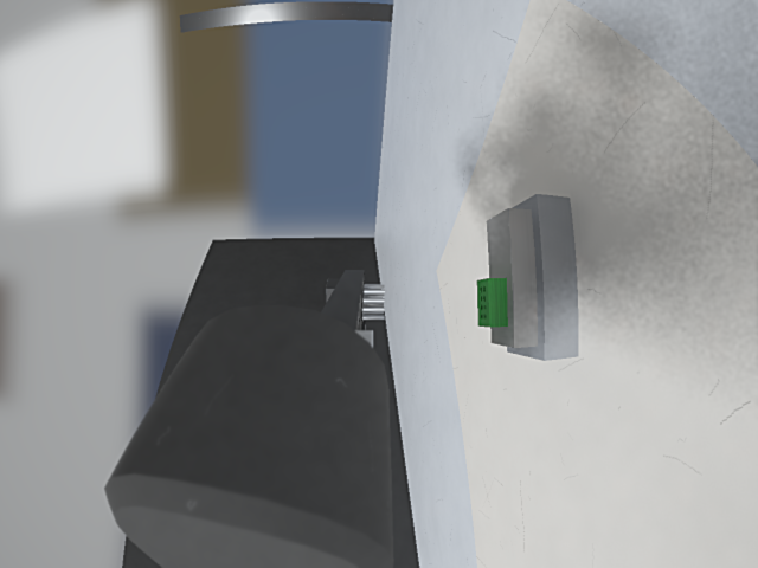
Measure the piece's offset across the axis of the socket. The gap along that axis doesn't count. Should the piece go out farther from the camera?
Yes
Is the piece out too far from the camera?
No
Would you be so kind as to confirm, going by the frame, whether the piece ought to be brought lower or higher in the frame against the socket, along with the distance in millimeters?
Lower, 1.5 mm
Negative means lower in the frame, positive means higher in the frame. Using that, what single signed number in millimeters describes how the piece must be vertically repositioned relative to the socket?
-1.5 mm
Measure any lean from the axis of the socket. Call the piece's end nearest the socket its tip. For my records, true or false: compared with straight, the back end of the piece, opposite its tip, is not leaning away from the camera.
False
